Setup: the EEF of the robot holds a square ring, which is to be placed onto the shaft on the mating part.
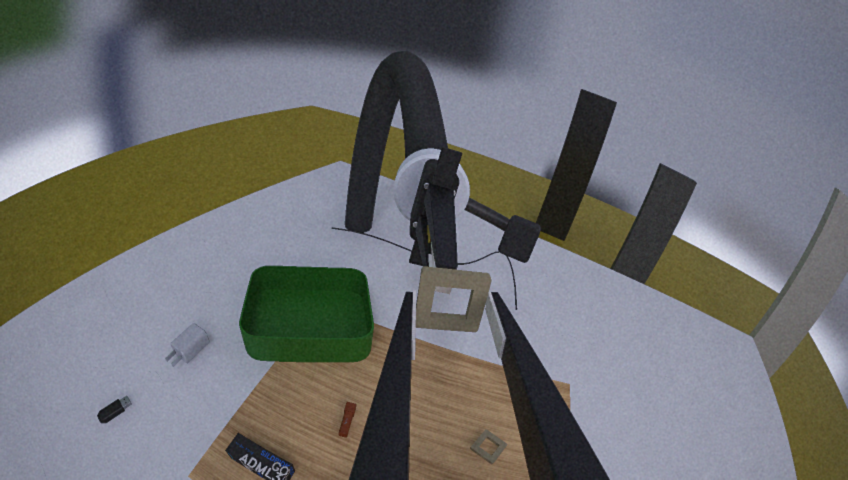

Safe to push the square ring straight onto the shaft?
Not yet. Turn the square ring 8 degrees clockwise, as seen from its rear end. Then guide it straight on.
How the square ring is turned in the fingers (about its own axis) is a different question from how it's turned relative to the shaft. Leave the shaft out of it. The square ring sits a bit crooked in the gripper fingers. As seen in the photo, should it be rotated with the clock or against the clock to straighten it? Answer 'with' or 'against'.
against
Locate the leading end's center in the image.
(450, 298)
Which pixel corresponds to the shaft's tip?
(444, 286)
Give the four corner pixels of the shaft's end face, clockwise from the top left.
(439, 277), (454, 281), (449, 294), (434, 291)
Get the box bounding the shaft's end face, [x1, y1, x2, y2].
[434, 277, 454, 294]
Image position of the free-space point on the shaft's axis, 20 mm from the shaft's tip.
(447, 309)
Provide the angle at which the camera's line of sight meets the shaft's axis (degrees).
32 degrees
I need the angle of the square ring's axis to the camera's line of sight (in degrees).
35 degrees
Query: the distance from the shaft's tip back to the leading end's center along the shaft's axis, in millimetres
9 mm
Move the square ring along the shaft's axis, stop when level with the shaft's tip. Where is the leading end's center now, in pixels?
(449, 287)
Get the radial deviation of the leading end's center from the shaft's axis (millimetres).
3 mm
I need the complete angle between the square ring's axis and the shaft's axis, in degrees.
0 degrees
